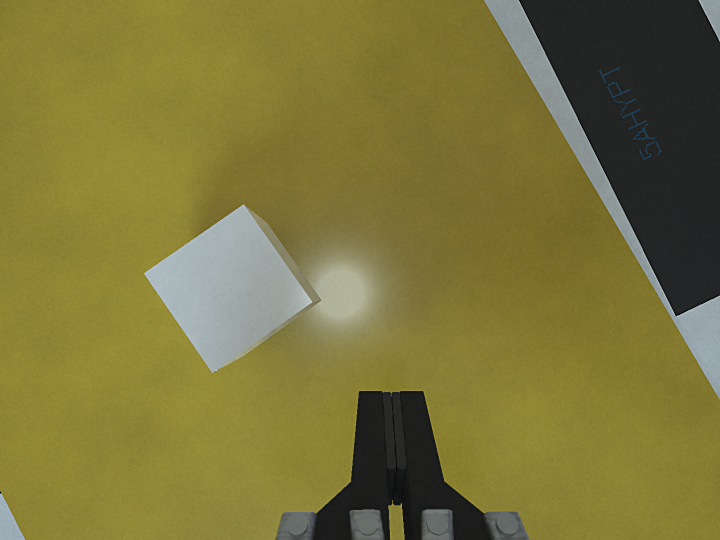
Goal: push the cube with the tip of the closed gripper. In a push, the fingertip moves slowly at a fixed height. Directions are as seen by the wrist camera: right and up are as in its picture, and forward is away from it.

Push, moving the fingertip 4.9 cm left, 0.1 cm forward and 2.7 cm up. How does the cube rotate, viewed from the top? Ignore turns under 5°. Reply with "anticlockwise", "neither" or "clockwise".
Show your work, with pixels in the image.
The push goes from [389, 411] to [225, 321].
In the image, it goes mostly left.
The center of mass is at [243, 288]. Projected to the push's height, it's at [234, 288].
The push's line passes below the center of mass.
Pushing left, below the center of mass, turns it clockwise.
Answer: clockwise

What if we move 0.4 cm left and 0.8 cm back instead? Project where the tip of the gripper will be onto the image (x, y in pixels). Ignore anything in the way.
[375, 420]

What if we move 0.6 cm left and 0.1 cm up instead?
[368, 406]
